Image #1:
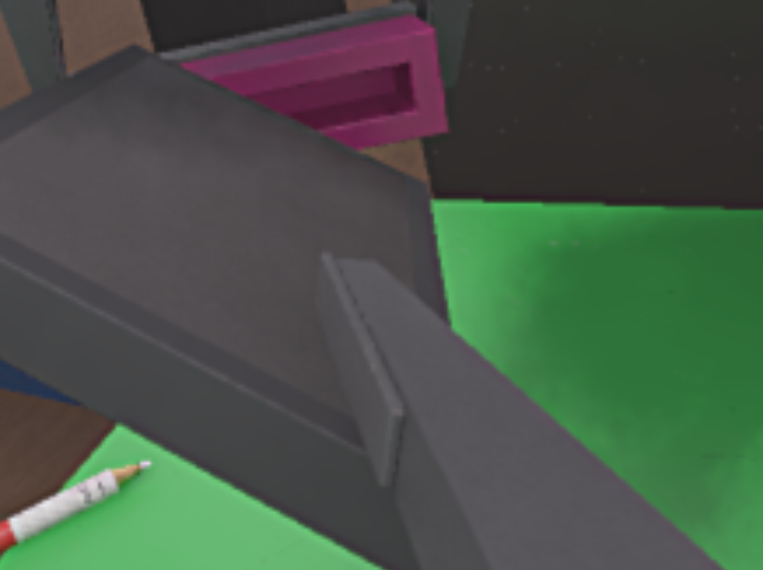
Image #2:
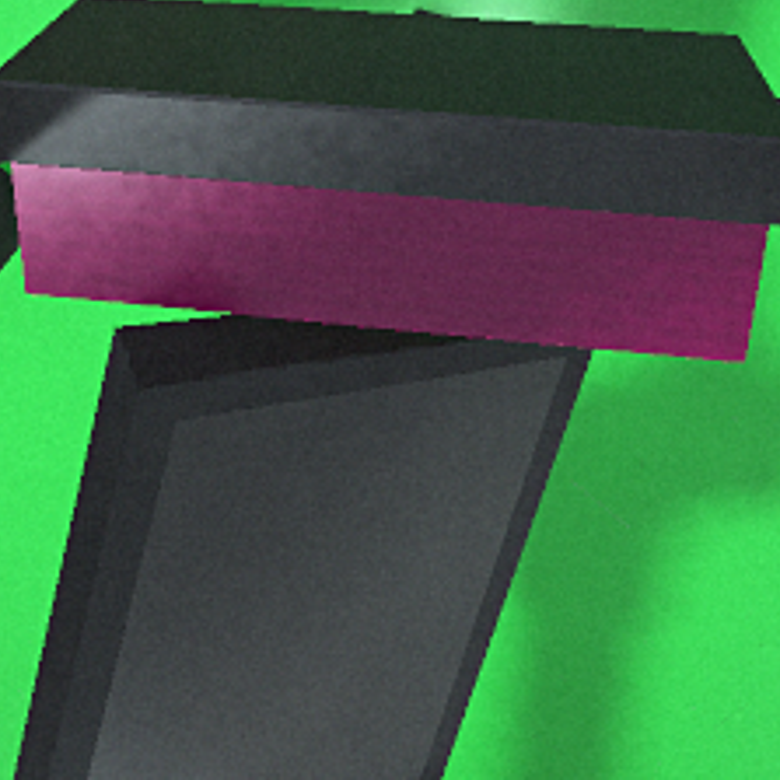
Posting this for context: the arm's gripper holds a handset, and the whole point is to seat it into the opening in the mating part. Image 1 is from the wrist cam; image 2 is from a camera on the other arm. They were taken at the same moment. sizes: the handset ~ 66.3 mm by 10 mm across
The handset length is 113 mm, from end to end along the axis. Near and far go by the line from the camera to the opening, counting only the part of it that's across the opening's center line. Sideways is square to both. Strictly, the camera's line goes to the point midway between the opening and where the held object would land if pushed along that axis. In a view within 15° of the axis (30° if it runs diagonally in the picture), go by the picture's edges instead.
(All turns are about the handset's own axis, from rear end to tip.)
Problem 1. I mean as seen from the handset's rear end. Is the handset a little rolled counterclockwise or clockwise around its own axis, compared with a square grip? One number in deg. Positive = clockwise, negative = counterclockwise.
21
